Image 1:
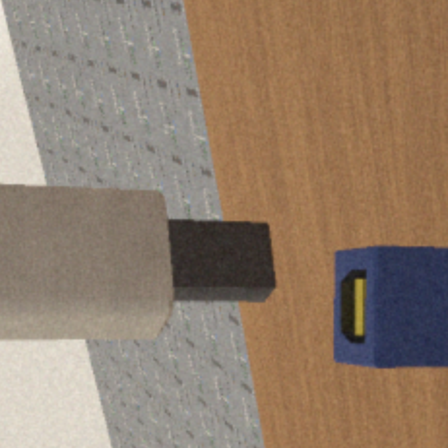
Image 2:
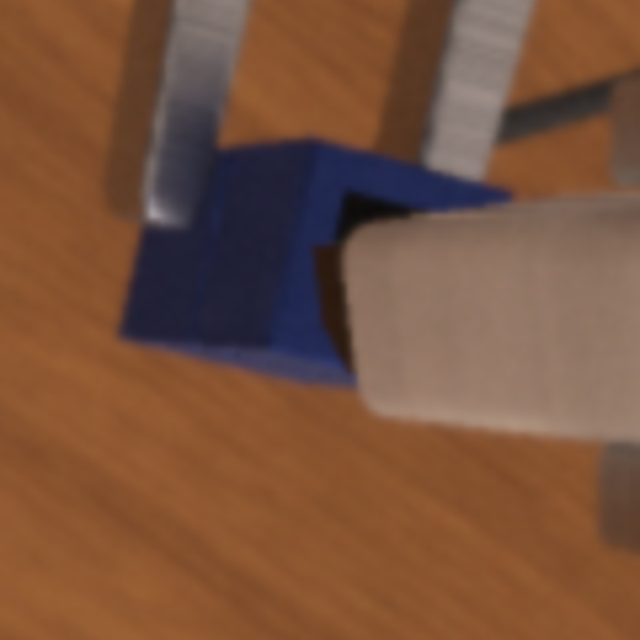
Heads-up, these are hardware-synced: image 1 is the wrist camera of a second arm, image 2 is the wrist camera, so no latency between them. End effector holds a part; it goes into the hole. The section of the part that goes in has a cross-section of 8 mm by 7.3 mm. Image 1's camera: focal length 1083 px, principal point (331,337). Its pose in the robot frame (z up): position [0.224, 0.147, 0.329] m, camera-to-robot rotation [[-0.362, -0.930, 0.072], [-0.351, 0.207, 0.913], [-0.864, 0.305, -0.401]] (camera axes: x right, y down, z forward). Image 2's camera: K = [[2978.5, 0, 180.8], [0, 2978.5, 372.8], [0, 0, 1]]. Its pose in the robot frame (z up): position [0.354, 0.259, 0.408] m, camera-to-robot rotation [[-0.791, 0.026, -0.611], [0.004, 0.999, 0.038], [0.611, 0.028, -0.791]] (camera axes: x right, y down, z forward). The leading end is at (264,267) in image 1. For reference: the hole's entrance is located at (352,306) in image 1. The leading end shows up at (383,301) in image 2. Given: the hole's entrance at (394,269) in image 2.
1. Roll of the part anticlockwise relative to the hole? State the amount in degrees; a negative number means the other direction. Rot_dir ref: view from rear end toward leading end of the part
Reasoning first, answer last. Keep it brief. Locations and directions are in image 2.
Across its leading end, its midline runs from (375,236) to (391,366)
Matched to the hole, that would run from (397,237) to (369,365)
So it's rolled about 21° anticlockwise
Answer: 21
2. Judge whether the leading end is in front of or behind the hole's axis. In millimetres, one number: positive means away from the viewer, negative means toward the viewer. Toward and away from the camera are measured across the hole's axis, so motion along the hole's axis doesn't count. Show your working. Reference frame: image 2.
Image 2: leading end at (383,301), hole at (394,269)
Image 1: leading end at (264,267), hole at (352,306)
Let g be the gap along the axis, d the offset away from image 2's camera, and s the offset downward in image 2
s ≈ 1.9 mm
In image 2 it looks -0.6 mm out along the axis: 0.41 g + 0.91 d - 0.01 s = -0.6
In image 1 it looks 10.2 mm out along the axis: 0.93 g - 0.08 d + 0.37 s = 10.2
Solving: g = 9.8 mm, d = -5.0 mm
Answer: -5.0
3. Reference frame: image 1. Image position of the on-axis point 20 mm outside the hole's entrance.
(183,305)
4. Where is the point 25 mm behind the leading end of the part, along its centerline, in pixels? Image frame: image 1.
(40,263)
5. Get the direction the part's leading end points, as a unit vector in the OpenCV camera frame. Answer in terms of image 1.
[0.93, -0.01, 0.36]
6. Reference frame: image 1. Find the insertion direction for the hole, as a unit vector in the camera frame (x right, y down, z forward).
[0.93, -0.01, 0.36]
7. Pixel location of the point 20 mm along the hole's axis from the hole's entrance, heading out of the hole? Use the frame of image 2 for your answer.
(548,270)
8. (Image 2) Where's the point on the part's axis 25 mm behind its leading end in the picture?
(594,307)
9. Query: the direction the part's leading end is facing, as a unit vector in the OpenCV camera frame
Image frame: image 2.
[-0.34, -0.03, 0.94]
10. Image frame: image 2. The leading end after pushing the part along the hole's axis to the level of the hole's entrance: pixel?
(316,299)
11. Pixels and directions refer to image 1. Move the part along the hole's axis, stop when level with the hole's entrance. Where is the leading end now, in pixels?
(343,268)
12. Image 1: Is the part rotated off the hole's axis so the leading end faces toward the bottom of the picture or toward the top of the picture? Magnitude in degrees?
0 degrees
